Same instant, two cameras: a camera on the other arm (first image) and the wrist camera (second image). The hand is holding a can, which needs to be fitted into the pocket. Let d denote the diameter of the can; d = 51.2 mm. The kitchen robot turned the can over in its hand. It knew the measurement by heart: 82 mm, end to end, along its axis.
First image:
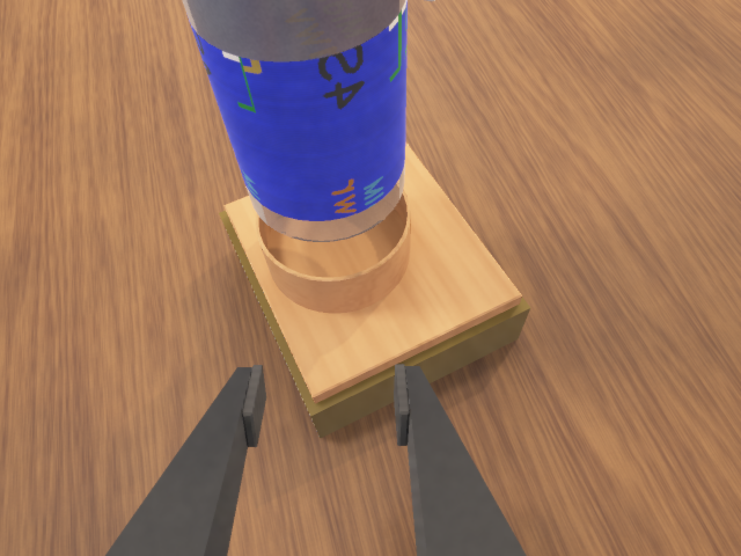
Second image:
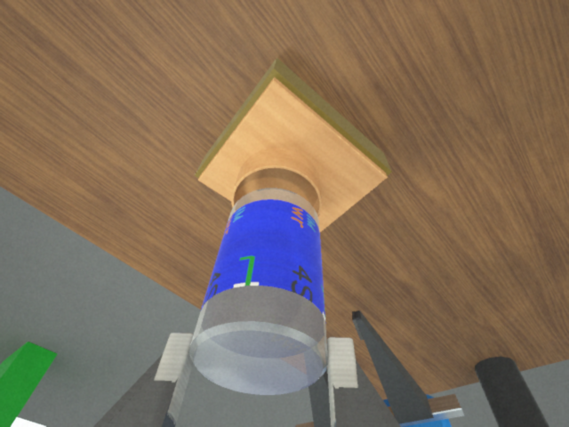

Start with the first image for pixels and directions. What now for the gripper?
It's lined up and straight, so slide it straight in.
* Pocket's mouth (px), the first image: (332, 214)
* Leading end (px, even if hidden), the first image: (327, 182)
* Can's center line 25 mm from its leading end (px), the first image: (318, 125)
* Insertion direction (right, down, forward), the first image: [0.05, 0.53, 0.85]
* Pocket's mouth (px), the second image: (276, 205)
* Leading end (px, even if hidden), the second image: (274, 223)
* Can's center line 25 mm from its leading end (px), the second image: (270, 254)
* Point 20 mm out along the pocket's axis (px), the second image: (273, 226)
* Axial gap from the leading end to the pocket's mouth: 16.9 mm
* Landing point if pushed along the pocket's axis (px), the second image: (276, 206)
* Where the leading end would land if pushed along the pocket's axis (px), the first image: (332, 214)
